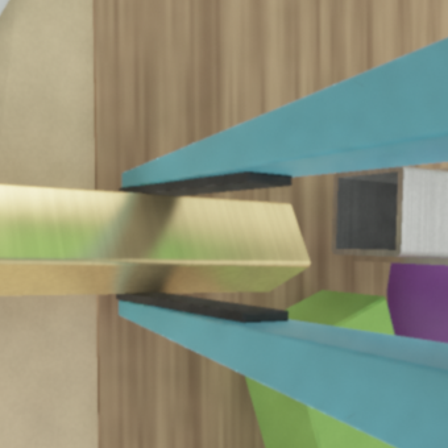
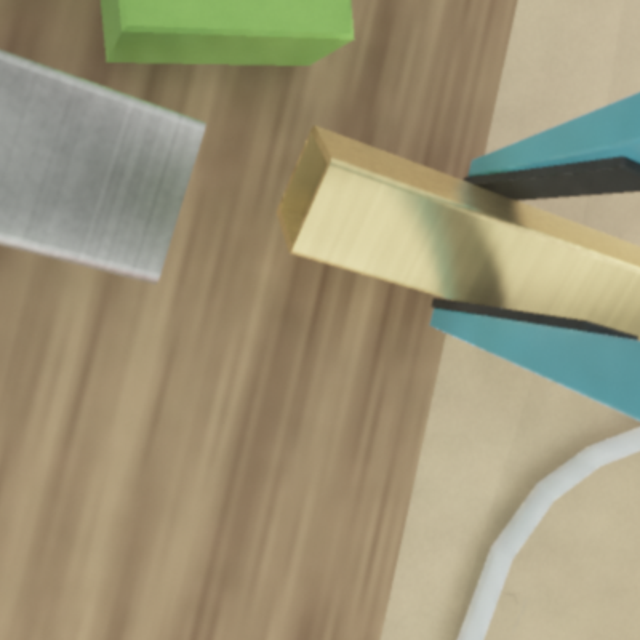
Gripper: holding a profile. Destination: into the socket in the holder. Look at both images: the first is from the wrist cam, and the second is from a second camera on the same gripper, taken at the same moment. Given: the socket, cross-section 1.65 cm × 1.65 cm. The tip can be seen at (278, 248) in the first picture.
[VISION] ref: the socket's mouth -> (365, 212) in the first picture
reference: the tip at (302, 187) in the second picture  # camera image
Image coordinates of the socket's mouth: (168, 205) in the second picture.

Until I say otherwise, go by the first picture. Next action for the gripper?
Turn the profile 26.9 degrees clockwise, as seen from its tail end. Shift the profile 8.9 mm toward the top of the picture and 7.6 mm toward the viewer. Then push it straight in.

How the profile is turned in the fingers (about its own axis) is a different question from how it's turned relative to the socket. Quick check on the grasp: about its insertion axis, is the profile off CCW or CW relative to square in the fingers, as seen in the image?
CCW

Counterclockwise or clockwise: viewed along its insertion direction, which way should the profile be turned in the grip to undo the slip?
It should be turned clockwise in the grip.
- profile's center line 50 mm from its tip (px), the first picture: (67, 242)
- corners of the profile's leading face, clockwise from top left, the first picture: (248, 233), (289, 201), (311, 265), (266, 293)
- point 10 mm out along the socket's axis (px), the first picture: (332, 209)
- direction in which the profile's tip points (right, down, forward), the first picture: [0.88, 0.02, 0.47]
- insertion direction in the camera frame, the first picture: [0.88, 0.03, 0.47]
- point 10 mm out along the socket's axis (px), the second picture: (247, 228)
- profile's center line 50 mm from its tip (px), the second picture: (574, 277)
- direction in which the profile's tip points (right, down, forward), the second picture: [-0.85, -0.27, -0.46]
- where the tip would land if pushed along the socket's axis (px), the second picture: (177, 145)
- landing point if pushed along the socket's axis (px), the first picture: (336, 250)
